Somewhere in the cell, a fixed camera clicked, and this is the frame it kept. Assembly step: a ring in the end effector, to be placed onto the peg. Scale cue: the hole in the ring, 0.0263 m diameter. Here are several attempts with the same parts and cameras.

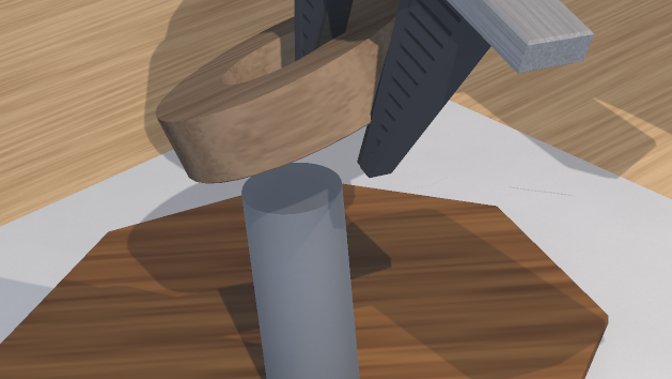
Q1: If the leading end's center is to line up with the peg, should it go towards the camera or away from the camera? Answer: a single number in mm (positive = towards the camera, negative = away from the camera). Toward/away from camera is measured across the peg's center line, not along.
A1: -10.5

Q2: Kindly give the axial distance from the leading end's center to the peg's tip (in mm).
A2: 22.6

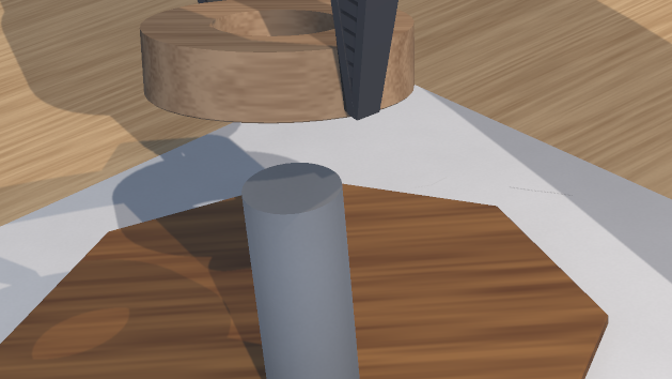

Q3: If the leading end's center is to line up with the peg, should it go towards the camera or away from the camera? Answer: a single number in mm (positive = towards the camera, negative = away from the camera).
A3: 1.2

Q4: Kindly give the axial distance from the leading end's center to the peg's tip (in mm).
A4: 22.7

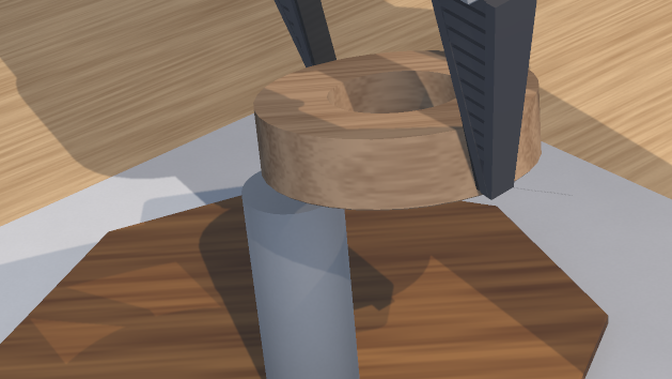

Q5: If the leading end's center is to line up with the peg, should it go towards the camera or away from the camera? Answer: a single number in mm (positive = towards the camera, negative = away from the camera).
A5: -19.8

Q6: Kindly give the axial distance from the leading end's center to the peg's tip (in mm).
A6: 16.2

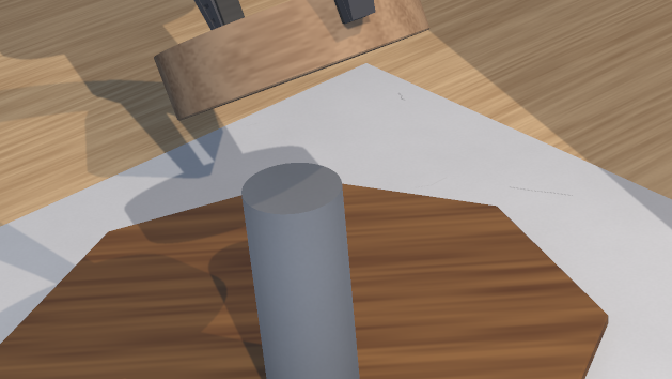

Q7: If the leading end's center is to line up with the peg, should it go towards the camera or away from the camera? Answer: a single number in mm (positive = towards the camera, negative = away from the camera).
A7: 2.6

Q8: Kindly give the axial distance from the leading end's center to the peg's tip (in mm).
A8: 24.4
